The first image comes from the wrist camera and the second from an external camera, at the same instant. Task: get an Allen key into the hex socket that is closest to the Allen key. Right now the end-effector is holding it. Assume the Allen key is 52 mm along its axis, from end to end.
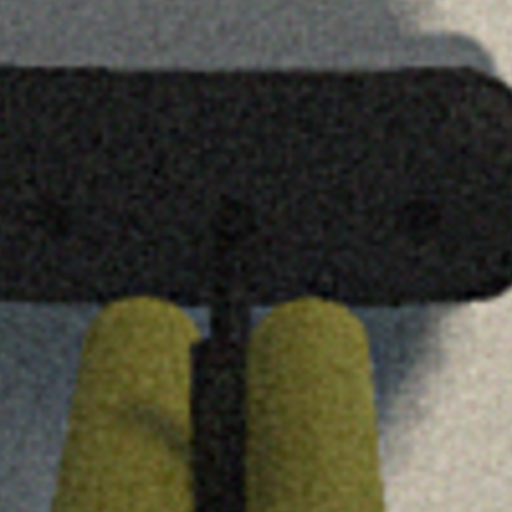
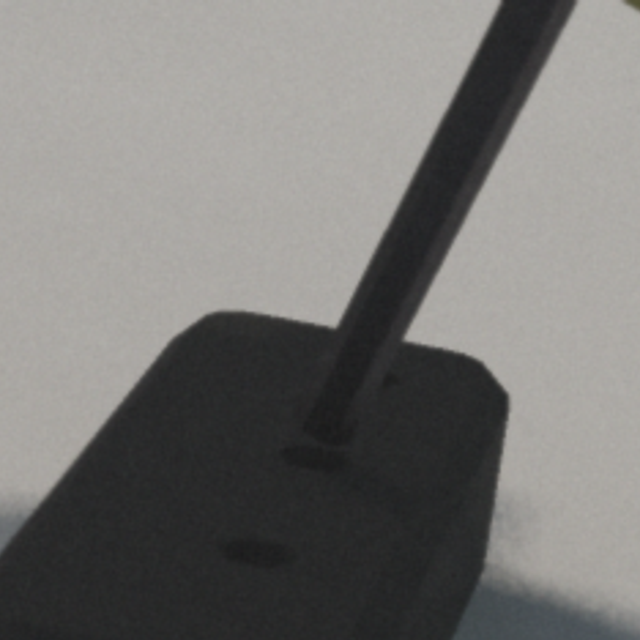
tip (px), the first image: (234, 225)
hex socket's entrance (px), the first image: (234, 222)
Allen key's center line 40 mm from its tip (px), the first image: (224, 480)
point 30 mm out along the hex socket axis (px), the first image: (230, 284)
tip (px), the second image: (319, 431)
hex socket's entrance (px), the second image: (315, 458)
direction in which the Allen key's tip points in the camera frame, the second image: [-0.44, 0.76, 0.47]
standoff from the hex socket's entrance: 1.7 mm
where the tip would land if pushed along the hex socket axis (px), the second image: (316, 458)
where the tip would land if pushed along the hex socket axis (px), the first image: (235, 222)
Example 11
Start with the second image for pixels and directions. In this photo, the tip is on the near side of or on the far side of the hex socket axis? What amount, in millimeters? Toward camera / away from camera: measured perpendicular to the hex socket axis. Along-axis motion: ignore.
0.0 mm
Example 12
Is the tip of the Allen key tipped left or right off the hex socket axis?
left
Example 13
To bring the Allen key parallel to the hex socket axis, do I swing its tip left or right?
right
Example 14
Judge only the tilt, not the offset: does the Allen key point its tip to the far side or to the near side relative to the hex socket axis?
far side
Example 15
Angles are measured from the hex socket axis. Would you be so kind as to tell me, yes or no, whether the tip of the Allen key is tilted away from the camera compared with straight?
Yes
